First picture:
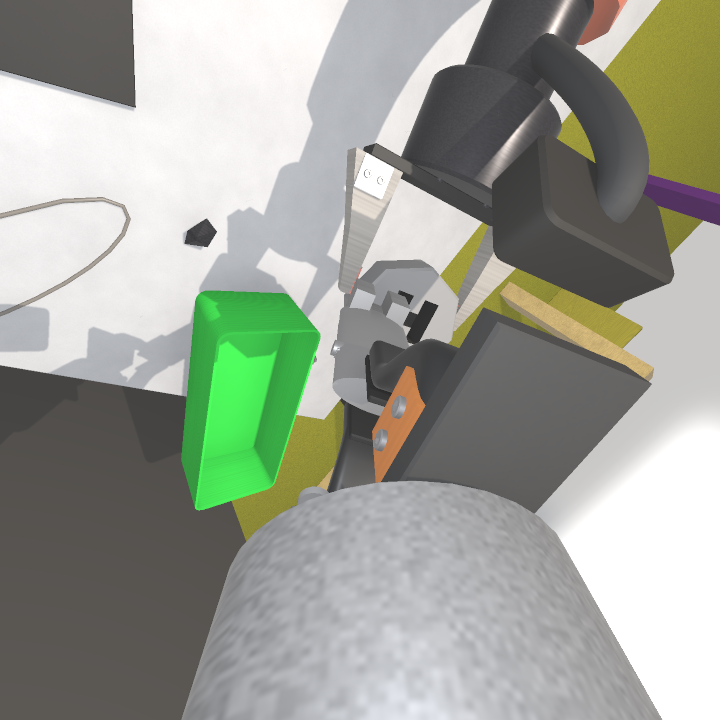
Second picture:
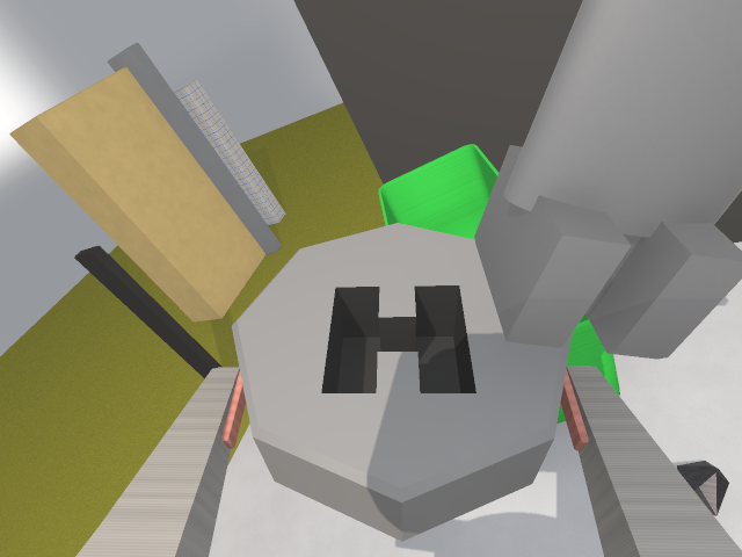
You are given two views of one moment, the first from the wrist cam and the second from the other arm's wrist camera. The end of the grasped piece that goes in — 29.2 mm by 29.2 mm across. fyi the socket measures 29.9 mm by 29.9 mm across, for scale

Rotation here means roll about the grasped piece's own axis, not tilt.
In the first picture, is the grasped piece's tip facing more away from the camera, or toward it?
away
